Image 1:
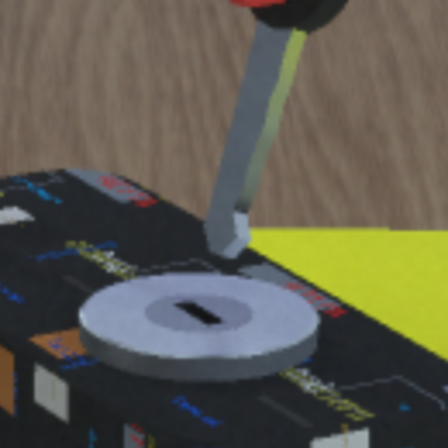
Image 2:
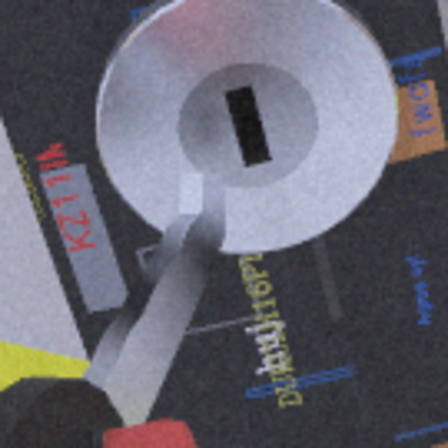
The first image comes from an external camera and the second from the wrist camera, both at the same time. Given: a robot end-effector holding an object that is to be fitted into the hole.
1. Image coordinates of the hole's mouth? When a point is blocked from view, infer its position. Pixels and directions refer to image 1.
[199, 313]
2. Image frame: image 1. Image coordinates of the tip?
[222, 255]
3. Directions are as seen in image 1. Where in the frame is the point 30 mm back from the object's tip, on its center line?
[280, 34]
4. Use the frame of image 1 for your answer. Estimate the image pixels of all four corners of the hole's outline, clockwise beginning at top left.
[172, 304], [191, 300], [226, 322], [207, 325]
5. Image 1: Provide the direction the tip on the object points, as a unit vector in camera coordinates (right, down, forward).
[-0.26, 0.96, 0.10]
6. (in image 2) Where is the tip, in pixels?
[212, 185]
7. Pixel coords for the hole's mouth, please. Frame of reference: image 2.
[248, 126]
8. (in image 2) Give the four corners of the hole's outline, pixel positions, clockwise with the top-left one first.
[223, 91], [251, 84], [272, 160], [244, 167]
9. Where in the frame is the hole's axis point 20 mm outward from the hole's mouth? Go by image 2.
[259, 230]
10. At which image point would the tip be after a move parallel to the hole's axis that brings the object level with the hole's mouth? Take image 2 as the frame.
[210, 152]
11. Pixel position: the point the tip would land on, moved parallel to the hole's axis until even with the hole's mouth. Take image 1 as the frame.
[220, 303]
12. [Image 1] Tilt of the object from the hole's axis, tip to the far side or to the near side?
near side
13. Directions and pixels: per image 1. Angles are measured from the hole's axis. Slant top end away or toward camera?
toward
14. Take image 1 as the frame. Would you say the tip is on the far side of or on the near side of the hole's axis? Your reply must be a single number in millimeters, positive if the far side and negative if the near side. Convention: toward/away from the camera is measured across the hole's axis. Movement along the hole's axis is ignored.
3.9
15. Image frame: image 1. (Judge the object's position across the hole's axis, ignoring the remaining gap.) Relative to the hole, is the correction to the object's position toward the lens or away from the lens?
Toward the lens
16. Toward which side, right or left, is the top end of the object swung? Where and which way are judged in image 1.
right
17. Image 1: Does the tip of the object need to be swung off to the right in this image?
Yes.
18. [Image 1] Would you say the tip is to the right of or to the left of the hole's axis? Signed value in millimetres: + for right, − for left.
2.8
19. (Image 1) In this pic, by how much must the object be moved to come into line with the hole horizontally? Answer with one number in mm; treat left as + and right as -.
+2.8 mm
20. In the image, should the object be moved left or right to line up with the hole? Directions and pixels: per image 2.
Right
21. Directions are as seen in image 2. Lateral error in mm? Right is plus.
-4.0 mm
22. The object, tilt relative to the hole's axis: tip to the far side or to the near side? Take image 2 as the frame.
near side
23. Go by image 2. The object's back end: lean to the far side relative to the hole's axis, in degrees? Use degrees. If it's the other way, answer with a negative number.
10
